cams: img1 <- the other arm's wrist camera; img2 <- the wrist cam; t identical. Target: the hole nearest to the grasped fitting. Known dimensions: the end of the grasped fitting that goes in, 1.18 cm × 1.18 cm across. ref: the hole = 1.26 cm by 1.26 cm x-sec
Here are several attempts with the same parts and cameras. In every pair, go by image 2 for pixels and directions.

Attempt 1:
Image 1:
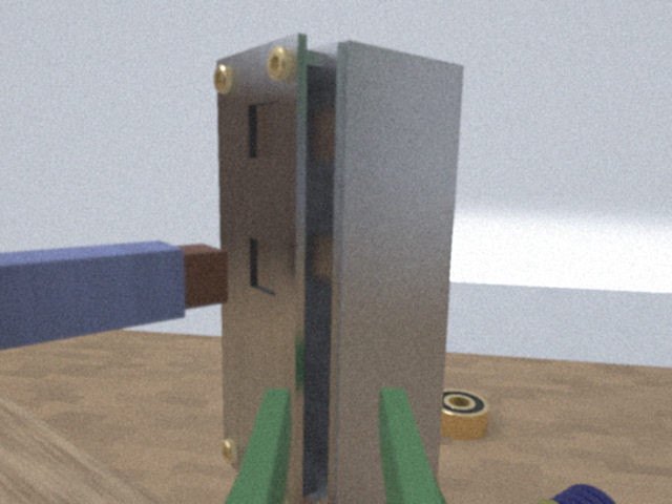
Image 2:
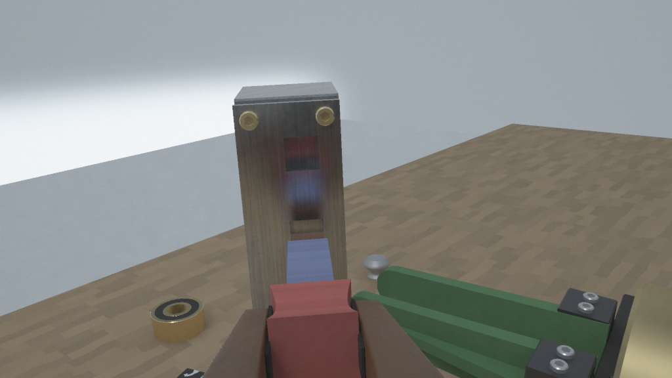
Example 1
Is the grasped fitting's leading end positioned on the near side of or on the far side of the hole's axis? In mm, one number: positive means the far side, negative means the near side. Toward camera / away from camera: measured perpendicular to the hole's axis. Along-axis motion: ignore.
0.0

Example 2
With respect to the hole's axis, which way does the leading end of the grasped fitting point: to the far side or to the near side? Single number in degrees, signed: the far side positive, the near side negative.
0

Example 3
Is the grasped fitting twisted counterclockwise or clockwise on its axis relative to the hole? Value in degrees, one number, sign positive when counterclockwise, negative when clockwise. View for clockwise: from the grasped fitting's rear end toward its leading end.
0

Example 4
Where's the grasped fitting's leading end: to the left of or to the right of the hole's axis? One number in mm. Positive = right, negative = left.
0.0

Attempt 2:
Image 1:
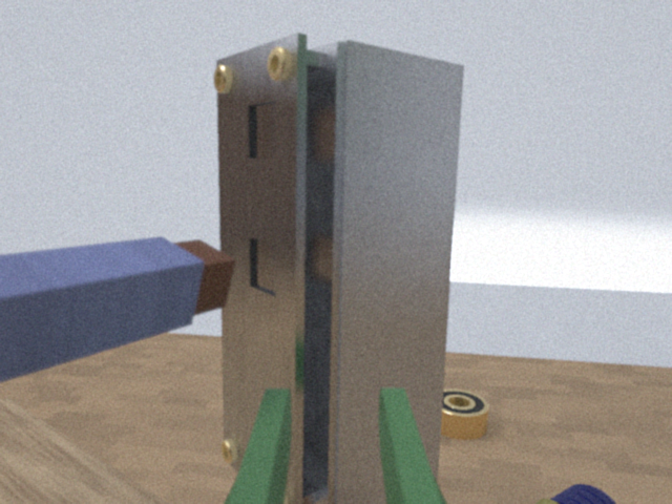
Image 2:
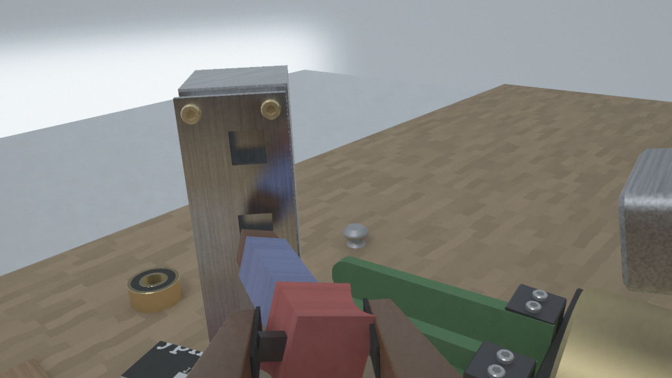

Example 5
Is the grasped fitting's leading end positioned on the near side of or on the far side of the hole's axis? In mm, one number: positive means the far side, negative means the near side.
0.1

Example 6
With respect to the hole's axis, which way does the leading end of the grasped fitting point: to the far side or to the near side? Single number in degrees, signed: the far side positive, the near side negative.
4

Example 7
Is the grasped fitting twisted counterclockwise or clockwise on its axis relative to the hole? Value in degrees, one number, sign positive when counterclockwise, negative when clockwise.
-16

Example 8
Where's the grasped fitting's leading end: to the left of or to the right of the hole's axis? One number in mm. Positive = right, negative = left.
0.0

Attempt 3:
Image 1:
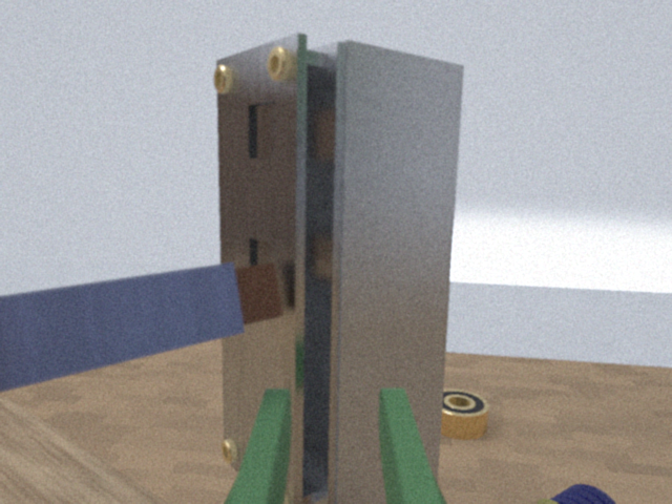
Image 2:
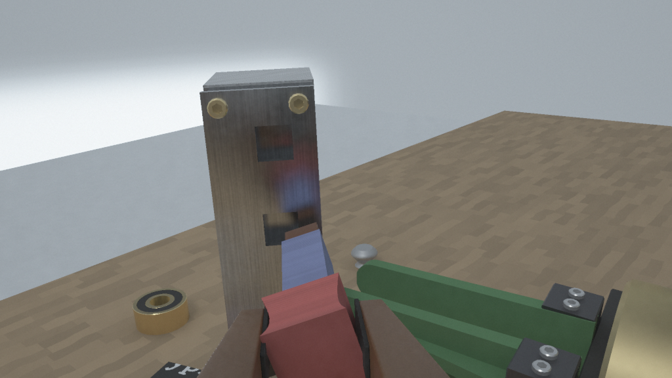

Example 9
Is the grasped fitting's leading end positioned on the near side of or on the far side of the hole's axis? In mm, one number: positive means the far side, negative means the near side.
3.4

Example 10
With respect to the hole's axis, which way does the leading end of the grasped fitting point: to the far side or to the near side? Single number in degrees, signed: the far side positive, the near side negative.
-1

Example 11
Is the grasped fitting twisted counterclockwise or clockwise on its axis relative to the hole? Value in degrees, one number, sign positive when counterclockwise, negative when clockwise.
15

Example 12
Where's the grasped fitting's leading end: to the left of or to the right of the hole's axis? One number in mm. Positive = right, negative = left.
8.7

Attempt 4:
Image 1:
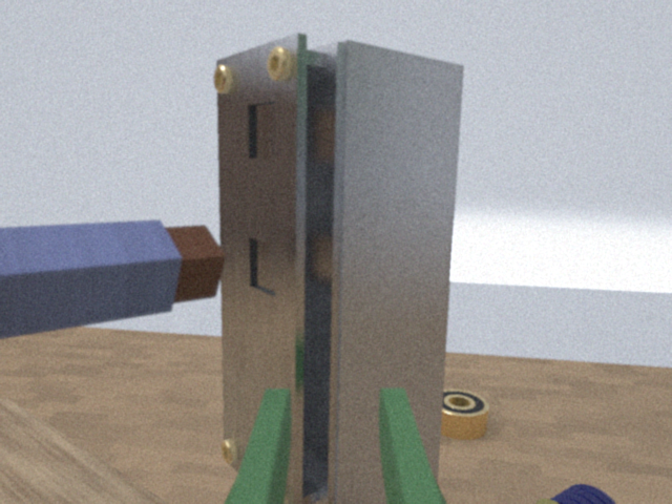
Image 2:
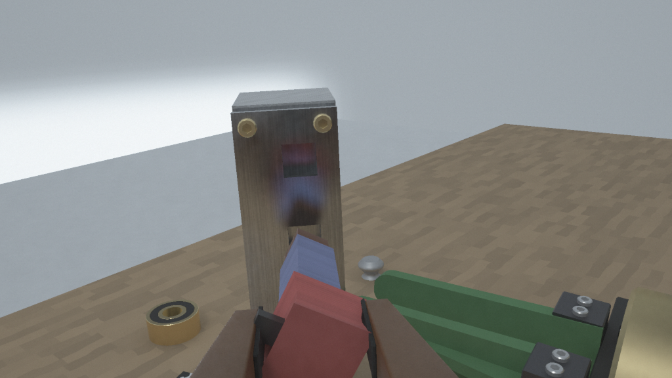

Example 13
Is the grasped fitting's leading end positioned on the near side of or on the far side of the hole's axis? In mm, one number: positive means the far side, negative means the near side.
-2.8

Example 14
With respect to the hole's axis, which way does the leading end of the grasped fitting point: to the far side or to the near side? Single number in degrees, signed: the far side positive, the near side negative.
0

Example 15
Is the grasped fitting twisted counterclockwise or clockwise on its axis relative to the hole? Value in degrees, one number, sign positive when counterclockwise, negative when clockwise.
-28
